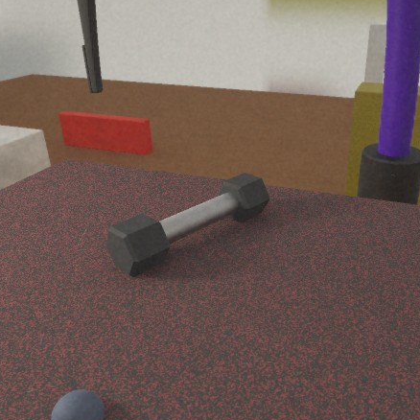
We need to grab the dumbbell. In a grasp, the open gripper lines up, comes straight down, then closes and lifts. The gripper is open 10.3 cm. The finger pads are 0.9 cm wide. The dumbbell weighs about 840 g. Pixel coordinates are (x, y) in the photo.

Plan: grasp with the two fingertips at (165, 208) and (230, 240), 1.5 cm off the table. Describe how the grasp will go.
It's held firmly, and lifts cleanly.
